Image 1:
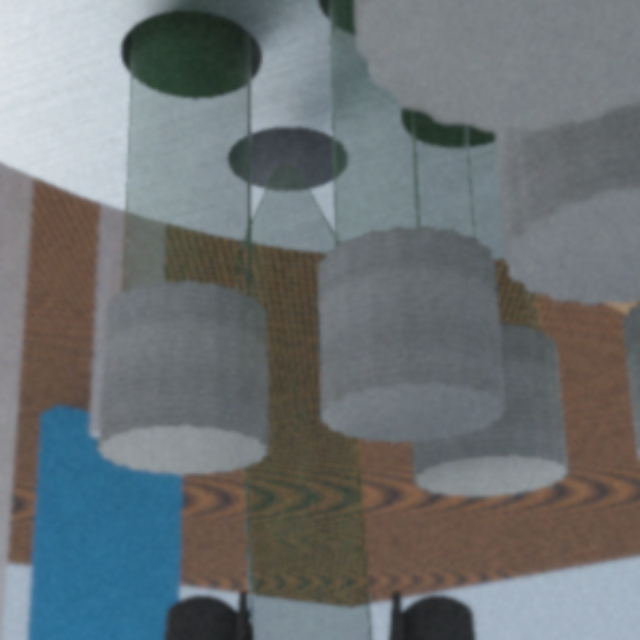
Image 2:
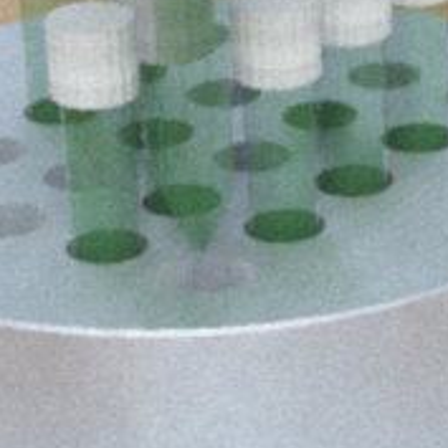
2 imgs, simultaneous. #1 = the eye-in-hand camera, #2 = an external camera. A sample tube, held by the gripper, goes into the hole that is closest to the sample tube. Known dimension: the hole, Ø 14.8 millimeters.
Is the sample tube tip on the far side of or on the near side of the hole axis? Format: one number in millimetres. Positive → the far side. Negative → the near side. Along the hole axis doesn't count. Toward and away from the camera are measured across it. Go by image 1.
-3.3
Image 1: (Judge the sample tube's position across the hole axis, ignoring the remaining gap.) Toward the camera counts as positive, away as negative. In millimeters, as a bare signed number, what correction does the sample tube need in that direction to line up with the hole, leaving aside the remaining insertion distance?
-3.3
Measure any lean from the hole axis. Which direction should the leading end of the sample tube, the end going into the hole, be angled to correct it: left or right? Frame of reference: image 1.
right
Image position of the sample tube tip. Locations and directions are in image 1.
(286, 172)
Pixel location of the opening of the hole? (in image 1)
(288, 160)
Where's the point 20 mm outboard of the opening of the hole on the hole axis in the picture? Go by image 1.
(289, 311)
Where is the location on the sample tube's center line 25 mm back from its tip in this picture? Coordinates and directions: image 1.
(296, 368)
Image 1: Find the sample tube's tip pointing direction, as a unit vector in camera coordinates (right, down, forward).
[-0.06, -0.94, 0.32]
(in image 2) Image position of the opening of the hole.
(211, 273)
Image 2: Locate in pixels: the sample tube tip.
(199, 248)
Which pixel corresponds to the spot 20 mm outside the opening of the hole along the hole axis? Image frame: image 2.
(204, 167)
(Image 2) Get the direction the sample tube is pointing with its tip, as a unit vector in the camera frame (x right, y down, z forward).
[0.00, 0.89, 0.46]
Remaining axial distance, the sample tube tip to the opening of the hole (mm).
3.6 mm
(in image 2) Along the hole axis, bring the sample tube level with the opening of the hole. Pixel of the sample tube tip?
(201, 267)
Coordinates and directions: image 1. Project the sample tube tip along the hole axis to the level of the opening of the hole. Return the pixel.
(285, 145)
